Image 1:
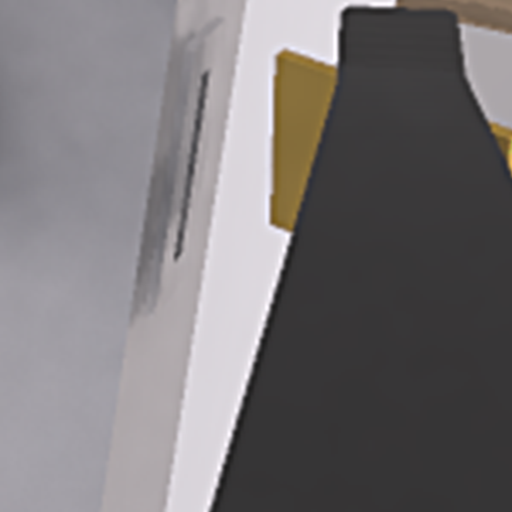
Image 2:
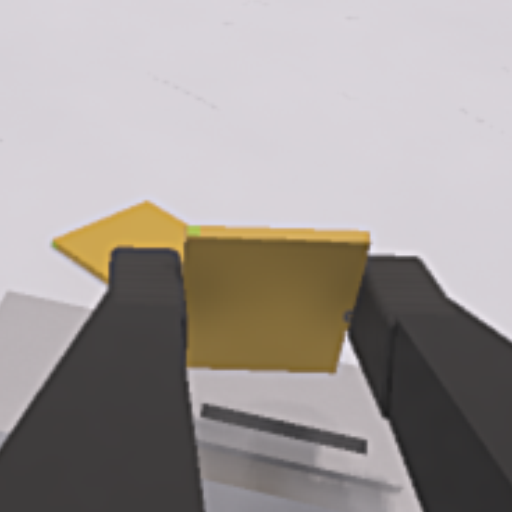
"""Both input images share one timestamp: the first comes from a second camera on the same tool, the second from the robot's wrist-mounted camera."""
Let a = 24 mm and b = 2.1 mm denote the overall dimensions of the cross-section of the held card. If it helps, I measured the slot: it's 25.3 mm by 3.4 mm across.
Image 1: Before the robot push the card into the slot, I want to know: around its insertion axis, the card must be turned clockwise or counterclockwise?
Clockwise
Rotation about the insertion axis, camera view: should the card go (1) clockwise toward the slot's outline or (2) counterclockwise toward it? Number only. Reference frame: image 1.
1
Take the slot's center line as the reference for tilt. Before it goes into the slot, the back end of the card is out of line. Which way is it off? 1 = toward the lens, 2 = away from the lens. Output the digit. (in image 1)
1
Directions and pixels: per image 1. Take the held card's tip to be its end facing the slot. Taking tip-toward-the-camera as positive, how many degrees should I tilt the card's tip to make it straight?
19.7 degrees
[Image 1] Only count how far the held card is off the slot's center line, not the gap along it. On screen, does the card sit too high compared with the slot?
Yes
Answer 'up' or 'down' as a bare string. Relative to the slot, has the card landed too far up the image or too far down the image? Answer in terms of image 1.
up
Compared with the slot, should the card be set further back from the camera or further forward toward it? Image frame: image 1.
Further back
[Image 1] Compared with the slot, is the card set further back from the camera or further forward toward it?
Further forward
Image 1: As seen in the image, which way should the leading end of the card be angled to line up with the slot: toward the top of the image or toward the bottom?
bottom
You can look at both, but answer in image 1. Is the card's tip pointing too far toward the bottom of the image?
No
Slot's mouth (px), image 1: [191, 165]
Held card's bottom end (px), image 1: [276, 137]
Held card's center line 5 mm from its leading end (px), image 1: [309, 150]
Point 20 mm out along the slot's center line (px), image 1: [346, 202]
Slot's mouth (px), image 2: [283, 428]
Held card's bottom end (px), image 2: [254, 365]
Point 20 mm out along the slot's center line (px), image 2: [305, 320]
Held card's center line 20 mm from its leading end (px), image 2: [268, 287]
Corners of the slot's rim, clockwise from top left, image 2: [202, 402], [367, 439], [367, 455], [199, 417]
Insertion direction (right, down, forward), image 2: [-0.10, 0.92, 0.38]
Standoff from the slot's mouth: 9.9 mm
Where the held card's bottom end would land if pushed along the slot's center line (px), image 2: [244, 417]
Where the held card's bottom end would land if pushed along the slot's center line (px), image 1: [199, 119]
